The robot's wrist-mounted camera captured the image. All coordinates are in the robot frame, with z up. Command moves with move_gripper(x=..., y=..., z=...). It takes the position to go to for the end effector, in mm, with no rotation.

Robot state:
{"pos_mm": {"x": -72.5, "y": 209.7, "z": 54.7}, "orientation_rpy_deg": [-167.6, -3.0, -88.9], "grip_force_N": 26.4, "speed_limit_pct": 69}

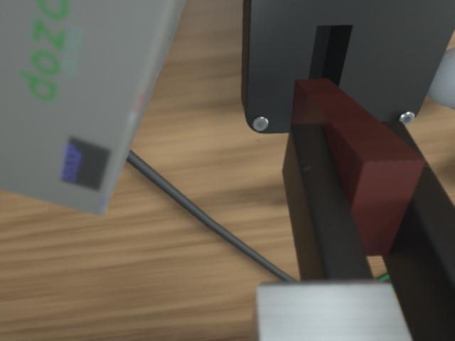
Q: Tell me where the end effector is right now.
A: {"x": -72.5, "y": 209.7, "z": 54.7}
